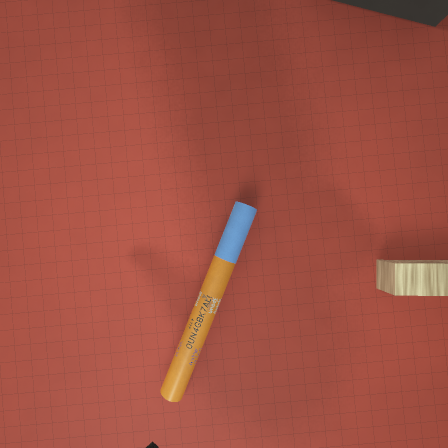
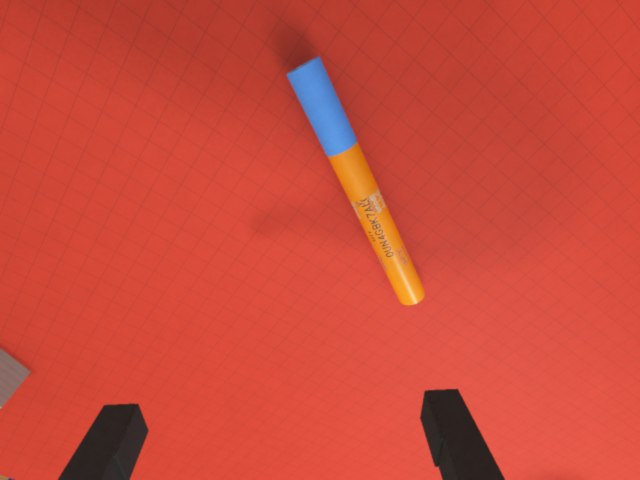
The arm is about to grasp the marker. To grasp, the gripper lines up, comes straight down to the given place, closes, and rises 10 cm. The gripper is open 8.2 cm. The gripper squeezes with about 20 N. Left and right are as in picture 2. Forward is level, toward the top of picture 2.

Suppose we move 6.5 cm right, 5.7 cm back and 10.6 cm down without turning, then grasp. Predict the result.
The fingers miss it, and close on air.

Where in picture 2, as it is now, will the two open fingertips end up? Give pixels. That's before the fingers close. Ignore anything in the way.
[334, 320] and [465, 314]
